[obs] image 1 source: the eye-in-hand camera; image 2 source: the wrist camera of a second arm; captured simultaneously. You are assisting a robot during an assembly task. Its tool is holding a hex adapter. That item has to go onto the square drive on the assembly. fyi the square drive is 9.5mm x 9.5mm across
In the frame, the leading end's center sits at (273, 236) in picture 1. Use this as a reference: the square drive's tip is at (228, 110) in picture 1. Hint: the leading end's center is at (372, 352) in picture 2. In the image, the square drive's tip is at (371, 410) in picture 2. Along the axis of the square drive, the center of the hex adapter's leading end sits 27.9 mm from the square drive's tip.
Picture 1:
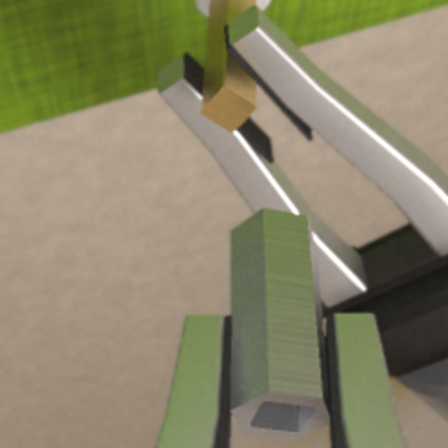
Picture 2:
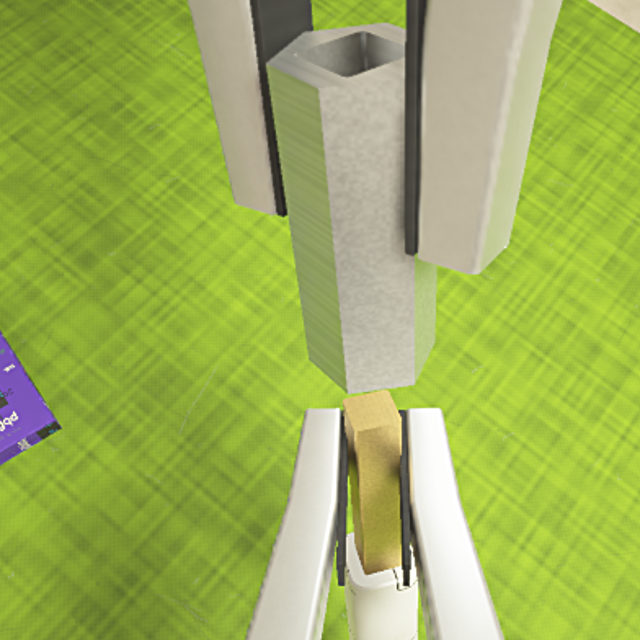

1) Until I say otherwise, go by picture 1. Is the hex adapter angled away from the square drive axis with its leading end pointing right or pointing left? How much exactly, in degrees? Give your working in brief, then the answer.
Leading end at (273, 236)
30 mm back along its center line: (279, 353)
If it were straight, that would be at (275, 349)
The difference has a component of 3.3 px right
At about 5.24 px/mm, that's 3.3 / 5.24 = 0.6 mm
Its back end leans asin(0.6 / 30) = 1° that way, so its leading end points left
So: Left, 1°
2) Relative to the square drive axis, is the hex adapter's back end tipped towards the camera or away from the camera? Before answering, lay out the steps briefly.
Leading end at (273, 236)
30 mm back along its center line: (279, 353)
If it were straight, that would be at (275, 349)
The difference has a component of 4.2 px away from the camera
At about 3.08 px/mm, that's 4.2 / 3.08 = 1.4 mm
Its back end leans asin(1.4 / 30) = 3° that way, so its leading end points towards the camera
So: Away
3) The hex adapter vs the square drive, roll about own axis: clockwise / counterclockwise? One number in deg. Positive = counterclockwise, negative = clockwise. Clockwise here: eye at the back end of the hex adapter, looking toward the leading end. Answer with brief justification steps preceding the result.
Across its leading end, its midline runs from (233, 229) to (313, 243)
Matched to the square drive, that would run from (240, 219) to (305, 253)
So it's rolled about 22° counterclockwise
So: 22
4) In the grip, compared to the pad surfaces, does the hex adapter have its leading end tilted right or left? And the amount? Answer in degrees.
Left, 2°
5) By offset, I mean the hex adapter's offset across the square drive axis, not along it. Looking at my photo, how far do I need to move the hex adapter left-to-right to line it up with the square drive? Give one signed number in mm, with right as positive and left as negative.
-10.3 mm
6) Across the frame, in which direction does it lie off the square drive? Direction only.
right
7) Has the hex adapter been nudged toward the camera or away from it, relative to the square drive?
Away from it
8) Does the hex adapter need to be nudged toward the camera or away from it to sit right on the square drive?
Toward it
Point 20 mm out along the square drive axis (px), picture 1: (226, 168)
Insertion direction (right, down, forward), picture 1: [0.02, -0.76, 0.65]
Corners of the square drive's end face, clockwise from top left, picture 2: (342, 399), (387, 389), (402, 421), (354, 432)
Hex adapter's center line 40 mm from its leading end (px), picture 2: (357, 86)
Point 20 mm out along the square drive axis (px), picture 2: (367, 328)
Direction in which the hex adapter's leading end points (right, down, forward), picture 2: [0.07, 0.71, 0.70]
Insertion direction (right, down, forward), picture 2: [0.06, 0.75, 0.66]
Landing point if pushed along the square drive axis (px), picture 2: (377, 473)
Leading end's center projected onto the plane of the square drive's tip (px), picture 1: (272, 153)
